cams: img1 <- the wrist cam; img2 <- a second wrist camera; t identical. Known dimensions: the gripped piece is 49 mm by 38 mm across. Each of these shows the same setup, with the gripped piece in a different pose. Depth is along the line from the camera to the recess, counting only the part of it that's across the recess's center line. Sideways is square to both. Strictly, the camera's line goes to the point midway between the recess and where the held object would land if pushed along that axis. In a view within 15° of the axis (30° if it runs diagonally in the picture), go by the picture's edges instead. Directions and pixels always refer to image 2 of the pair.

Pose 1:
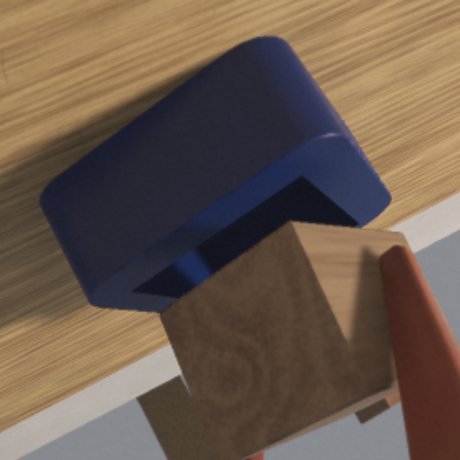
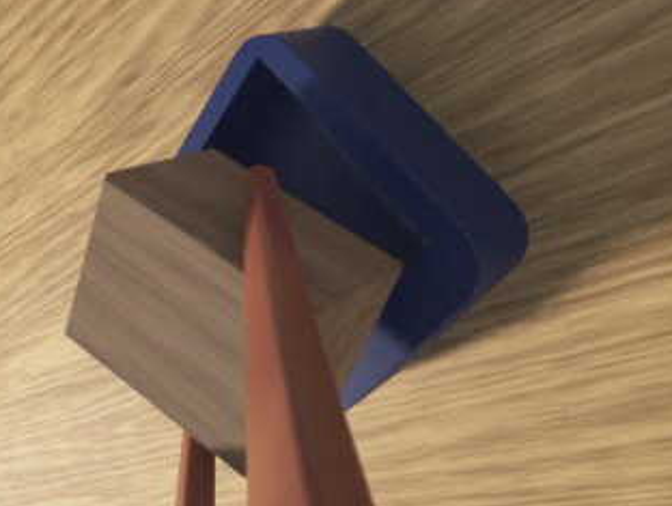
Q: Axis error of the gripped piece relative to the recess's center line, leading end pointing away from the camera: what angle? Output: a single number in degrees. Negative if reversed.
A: +5
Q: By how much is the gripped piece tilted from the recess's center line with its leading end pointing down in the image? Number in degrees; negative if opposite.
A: +1
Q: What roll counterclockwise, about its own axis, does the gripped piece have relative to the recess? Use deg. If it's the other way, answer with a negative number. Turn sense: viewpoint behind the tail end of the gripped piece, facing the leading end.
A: +17
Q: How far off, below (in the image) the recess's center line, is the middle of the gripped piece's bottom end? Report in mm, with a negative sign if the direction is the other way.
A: +11.1
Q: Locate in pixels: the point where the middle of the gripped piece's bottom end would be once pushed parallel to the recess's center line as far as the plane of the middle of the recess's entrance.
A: (301, 265)
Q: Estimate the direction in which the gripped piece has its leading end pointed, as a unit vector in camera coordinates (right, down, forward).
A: [0.58, -0.26, 0.77]

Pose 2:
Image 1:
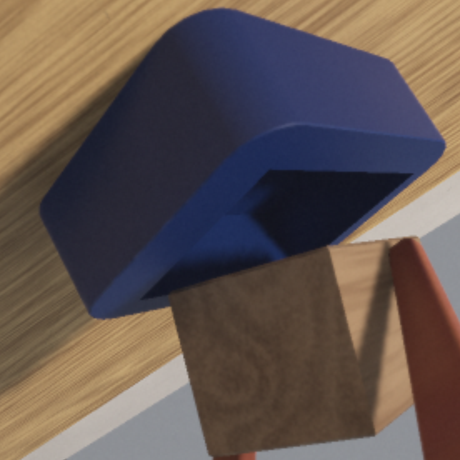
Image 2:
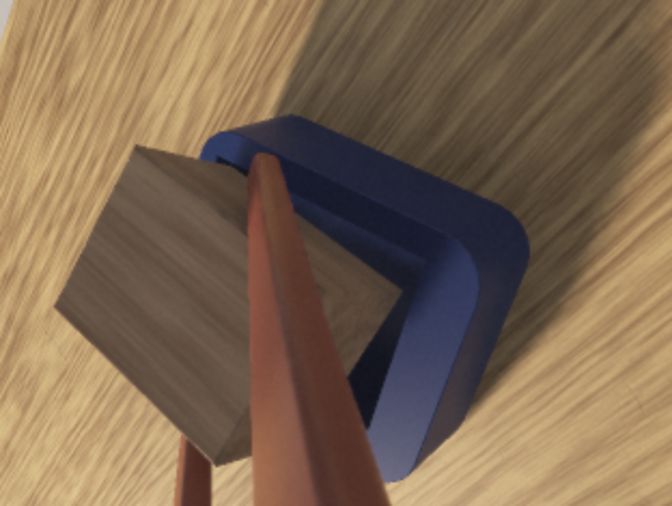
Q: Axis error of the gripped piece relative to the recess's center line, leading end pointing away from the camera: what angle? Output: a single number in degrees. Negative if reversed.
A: +15
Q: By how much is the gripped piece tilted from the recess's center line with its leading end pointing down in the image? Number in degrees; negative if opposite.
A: +13
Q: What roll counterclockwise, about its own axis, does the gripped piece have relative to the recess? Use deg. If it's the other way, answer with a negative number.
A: -8
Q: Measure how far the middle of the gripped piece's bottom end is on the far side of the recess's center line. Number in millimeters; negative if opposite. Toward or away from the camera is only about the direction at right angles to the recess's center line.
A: +0.1
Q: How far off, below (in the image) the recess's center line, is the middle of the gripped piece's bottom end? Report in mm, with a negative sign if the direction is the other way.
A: -0.7
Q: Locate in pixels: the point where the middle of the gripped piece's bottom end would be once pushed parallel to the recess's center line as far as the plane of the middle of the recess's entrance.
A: (289, 288)
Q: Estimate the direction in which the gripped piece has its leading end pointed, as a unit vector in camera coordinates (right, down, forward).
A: [0.55, 0.01, 0.83]

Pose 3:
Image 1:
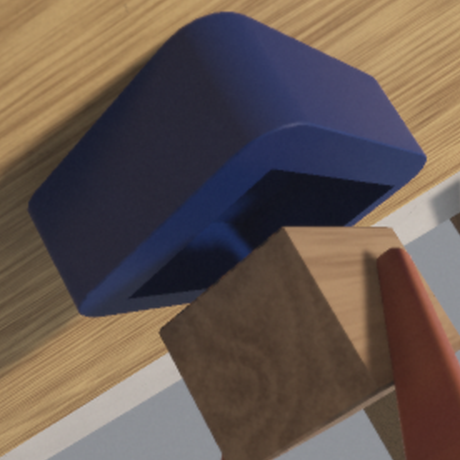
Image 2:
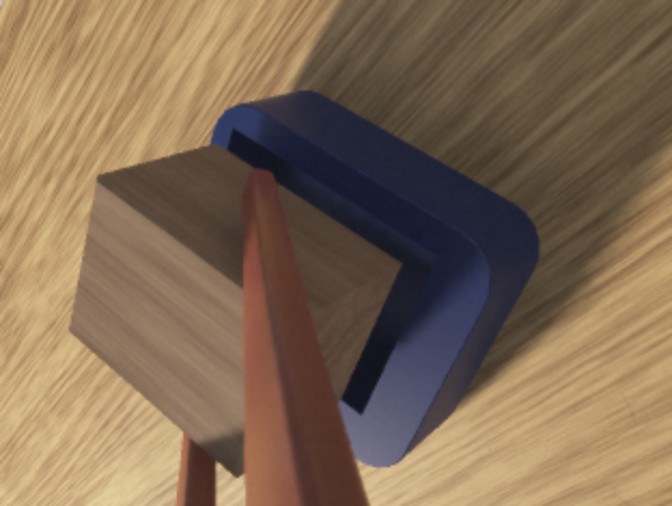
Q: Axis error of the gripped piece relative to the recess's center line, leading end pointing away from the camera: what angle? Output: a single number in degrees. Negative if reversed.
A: 0
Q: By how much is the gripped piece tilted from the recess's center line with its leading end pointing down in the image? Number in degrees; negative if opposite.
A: 0
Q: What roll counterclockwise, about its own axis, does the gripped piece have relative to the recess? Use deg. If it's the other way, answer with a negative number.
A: 0
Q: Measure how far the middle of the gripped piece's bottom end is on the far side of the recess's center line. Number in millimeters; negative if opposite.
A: -2.0
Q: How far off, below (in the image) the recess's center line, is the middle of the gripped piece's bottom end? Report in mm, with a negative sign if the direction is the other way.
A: -1.4
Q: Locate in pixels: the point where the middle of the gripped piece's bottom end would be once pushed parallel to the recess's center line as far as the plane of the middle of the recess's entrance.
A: (300, 263)
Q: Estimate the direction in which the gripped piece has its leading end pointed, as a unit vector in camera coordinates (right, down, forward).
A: [0.65, -0.29, 0.70]
